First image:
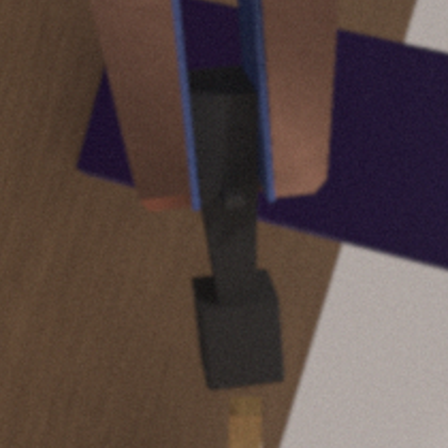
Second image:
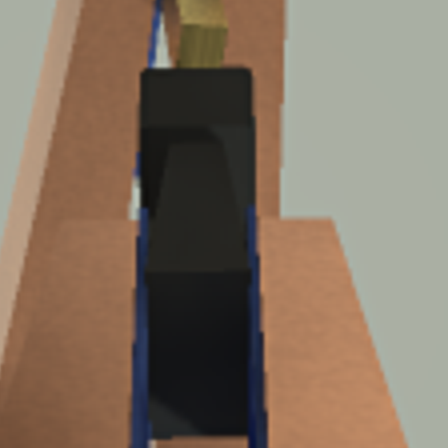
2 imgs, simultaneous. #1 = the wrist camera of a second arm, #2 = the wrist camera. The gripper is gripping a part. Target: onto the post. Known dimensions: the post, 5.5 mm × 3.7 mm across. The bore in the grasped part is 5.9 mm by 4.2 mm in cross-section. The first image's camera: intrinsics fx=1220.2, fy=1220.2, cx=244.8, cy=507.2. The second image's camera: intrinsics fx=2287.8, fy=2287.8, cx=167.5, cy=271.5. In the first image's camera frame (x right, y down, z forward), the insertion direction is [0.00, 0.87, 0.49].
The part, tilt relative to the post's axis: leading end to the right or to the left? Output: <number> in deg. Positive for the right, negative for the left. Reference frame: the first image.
+5
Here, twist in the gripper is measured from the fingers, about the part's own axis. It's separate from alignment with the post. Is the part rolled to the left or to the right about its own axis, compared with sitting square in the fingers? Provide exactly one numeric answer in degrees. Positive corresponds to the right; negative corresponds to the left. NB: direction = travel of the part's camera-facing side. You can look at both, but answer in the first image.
0
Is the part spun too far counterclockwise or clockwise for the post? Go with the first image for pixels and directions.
Counterclockwise
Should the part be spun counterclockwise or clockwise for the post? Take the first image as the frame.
Clockwise
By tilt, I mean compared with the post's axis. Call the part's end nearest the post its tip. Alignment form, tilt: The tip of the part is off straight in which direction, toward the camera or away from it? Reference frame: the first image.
The tip is off straight by 2° away from the camera.
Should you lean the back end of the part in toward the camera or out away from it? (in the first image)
away
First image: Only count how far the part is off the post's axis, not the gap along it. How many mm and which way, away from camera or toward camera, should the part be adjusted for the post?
3.1 mm away from the camera.
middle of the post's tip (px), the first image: (245, 406)
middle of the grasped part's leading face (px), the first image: (241, 368)
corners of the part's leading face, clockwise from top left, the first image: (199, 354), (272, 345), (285, 382), (207, 392)
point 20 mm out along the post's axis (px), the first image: (246, 243)
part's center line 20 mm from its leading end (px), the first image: (226, 198)
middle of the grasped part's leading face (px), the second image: (196, 124)
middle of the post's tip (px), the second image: (200, 55)
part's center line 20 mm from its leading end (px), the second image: (197, 260)
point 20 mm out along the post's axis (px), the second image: (224, 176)
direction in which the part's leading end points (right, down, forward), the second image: [0.01, -0.55, 0.84]
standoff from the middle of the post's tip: 6.2 mm
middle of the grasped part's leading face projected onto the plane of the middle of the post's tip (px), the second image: (190, 88)
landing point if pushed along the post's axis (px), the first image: (241, 417)
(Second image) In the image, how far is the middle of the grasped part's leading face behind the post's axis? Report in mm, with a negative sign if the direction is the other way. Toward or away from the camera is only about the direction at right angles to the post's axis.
+2.8
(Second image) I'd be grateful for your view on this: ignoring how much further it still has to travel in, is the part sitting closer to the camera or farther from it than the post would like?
farther
